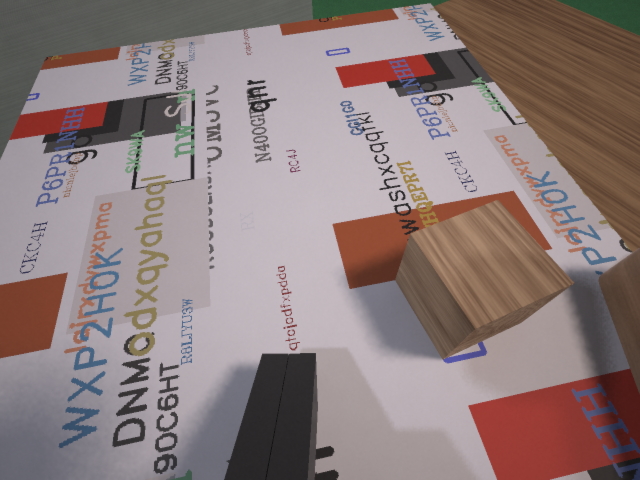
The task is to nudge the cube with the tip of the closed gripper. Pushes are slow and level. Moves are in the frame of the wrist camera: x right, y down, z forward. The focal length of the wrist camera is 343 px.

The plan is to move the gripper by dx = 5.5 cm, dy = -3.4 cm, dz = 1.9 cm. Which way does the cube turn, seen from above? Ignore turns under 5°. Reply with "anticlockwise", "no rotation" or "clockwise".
clockwise

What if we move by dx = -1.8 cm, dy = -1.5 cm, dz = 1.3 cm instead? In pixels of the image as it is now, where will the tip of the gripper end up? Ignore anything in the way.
(242, 318)

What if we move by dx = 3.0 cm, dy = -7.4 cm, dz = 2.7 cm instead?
(376, 156)

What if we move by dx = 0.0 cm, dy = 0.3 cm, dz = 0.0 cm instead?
(290, 388)
